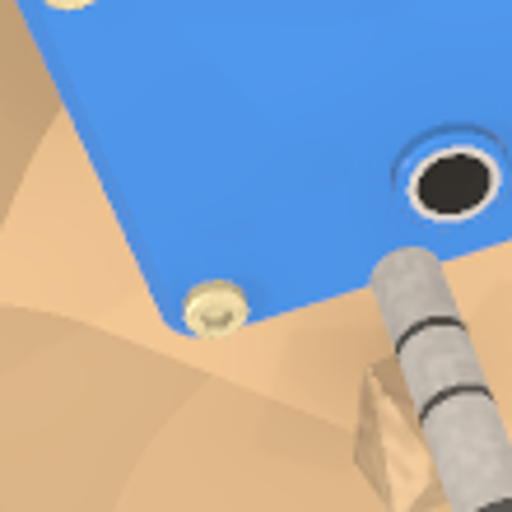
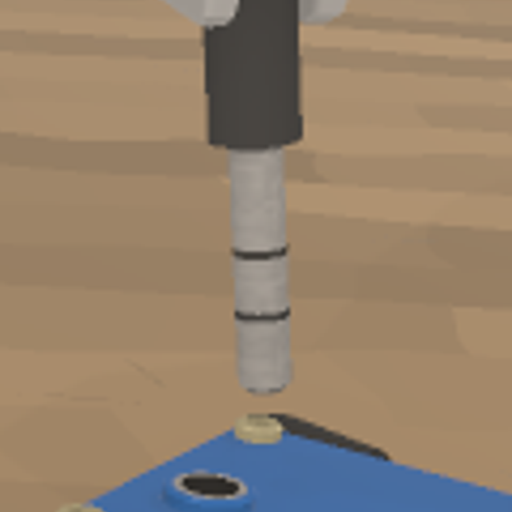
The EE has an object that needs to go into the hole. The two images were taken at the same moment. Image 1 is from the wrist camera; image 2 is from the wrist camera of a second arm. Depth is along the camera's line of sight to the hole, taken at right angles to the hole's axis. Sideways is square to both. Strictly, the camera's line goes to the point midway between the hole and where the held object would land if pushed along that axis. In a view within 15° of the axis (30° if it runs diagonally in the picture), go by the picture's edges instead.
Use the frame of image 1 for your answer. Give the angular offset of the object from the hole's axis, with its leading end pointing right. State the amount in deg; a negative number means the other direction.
-3
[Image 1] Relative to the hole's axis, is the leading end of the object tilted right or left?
Left
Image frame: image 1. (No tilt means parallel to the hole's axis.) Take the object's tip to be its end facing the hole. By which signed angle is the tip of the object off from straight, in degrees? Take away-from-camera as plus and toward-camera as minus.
-8°
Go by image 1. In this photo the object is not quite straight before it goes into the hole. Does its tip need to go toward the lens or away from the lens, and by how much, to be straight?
Away from the lens, 8°
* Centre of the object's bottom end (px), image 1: [401, 265]
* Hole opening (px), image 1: [454, 184]
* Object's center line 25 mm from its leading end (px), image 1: [486, 489]
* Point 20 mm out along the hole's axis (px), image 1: [504, 330]
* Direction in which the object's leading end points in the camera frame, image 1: [-0.11, -0.76, 0.64]
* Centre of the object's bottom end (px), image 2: [265, 389]
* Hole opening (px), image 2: [210, 485]
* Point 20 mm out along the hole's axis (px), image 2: [228, 322]
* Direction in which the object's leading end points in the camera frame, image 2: [0.05, 0.97, 0.25]
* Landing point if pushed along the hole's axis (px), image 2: [255, 476]
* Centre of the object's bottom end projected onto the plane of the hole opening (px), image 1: [378, 187]
